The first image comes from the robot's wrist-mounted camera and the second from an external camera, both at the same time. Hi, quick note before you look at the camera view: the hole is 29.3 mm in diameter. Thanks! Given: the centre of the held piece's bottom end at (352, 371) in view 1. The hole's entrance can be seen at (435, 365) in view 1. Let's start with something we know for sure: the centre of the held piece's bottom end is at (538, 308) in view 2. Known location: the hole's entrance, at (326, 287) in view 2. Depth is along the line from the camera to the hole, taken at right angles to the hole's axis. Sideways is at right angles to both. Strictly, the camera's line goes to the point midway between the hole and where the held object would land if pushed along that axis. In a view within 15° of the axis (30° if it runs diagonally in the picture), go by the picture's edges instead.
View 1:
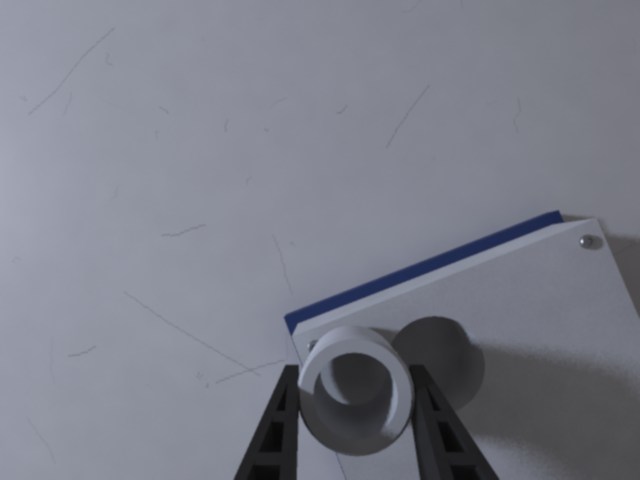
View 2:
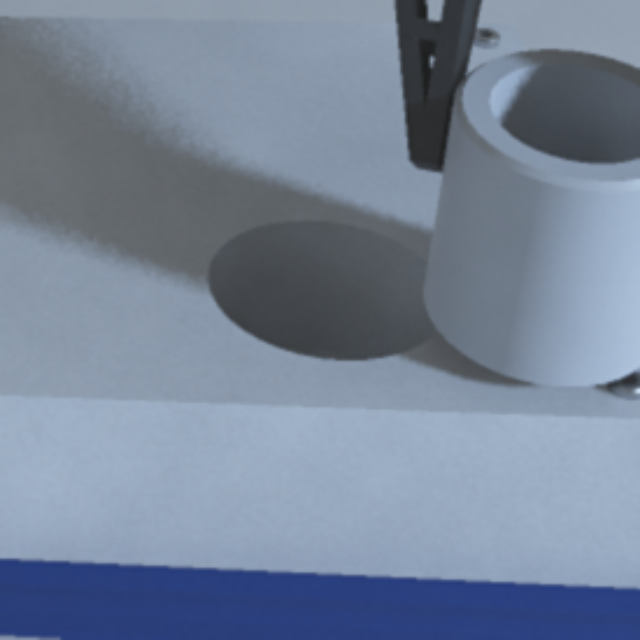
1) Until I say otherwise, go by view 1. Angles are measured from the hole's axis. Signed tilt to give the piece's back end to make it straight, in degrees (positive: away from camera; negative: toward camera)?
+5°
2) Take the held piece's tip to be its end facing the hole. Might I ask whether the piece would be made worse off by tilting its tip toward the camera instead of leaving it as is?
No
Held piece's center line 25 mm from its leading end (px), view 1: (354, 391)
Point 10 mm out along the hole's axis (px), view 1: (444, 374)
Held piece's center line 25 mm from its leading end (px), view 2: (571, 144)
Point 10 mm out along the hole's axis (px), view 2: (333, 221)
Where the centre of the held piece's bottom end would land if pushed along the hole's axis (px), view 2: (534, 333)
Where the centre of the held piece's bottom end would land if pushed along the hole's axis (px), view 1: (352, 368)
